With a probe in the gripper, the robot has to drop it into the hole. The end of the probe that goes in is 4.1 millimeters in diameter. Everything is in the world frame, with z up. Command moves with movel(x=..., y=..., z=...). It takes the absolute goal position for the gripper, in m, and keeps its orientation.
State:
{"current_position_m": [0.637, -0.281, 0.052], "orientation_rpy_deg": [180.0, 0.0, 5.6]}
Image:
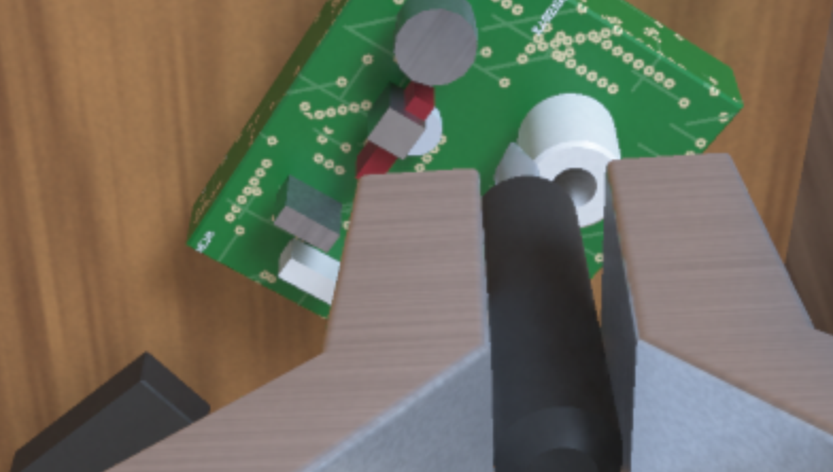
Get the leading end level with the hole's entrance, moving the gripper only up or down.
movel(x=0.637, y=-0.281, z=0.050)
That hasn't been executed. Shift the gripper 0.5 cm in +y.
movel(x=0.637, y=-0.276, z=0.052)
